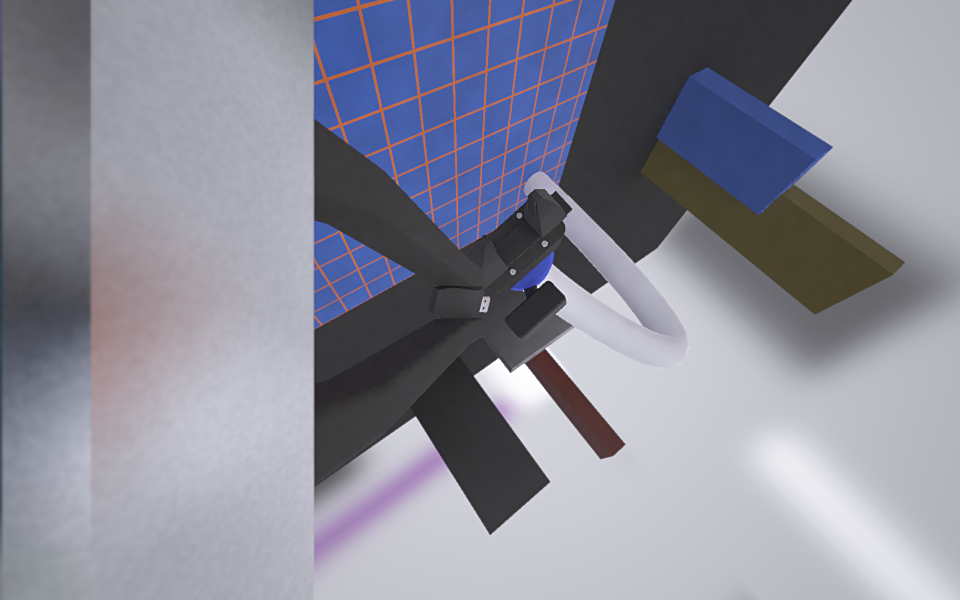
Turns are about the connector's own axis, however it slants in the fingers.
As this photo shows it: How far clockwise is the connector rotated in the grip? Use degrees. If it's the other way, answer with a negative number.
17
